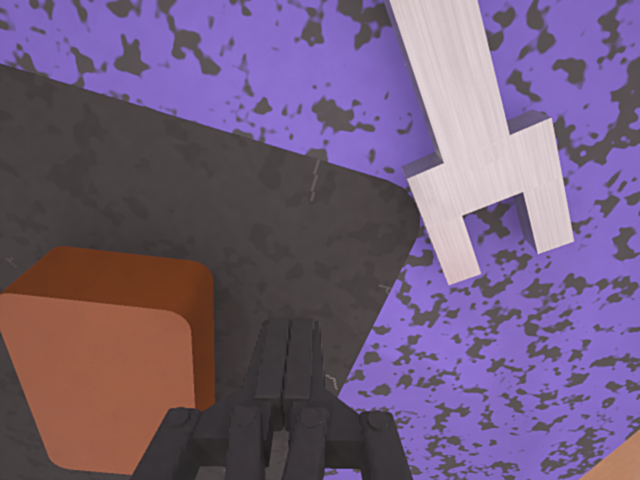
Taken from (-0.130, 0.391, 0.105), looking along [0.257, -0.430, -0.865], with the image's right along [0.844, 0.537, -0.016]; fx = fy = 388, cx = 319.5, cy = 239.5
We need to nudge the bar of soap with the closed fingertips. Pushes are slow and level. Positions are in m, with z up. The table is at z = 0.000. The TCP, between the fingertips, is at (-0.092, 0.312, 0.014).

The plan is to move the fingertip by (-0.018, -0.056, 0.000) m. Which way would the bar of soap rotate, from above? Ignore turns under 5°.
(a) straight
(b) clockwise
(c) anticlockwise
b
